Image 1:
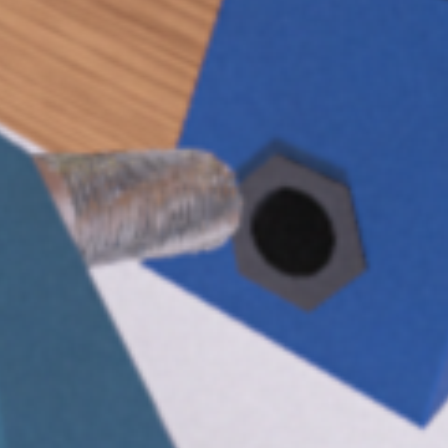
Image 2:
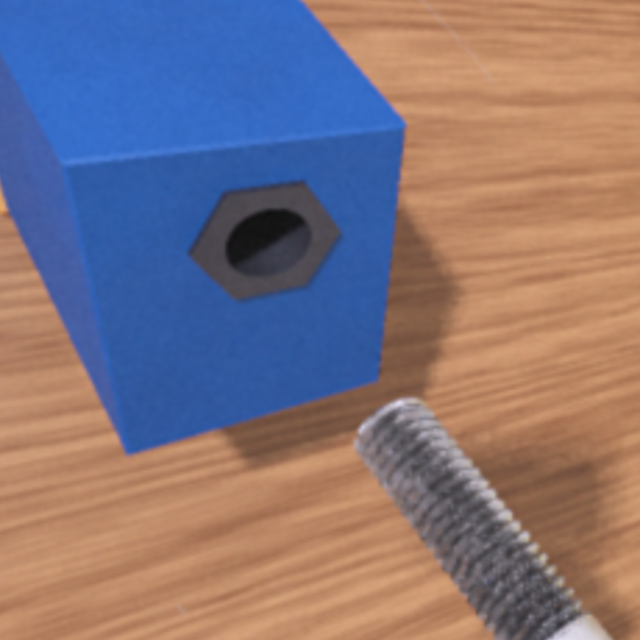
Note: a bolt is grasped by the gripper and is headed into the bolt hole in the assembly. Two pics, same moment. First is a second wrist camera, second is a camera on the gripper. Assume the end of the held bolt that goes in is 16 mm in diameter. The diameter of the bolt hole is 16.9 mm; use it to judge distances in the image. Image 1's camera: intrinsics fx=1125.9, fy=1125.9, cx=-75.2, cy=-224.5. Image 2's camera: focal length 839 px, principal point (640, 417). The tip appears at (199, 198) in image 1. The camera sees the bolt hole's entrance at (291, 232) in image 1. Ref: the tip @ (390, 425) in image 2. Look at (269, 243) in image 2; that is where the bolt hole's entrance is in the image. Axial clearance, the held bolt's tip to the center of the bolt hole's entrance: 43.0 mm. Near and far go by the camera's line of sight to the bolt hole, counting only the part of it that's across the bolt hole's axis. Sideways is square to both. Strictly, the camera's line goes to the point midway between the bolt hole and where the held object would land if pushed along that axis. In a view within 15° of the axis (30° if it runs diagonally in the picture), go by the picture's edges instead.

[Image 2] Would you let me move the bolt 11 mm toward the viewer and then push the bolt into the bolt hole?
No. Tilt the bolt's tail end 2.9° to the left and 4.6° toward the viewer, pivoting on its tip. Then make that move, and guide it straight in.
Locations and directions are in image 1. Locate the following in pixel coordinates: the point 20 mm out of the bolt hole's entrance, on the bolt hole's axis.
(255, 248)
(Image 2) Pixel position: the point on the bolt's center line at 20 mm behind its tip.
(449, 504)
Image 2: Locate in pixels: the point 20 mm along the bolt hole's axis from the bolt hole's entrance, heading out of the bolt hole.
(314, 310)
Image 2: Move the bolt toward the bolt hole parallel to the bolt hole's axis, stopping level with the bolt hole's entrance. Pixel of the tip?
(292, 279)
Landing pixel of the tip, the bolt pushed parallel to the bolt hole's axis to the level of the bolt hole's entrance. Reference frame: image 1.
(285, 170)
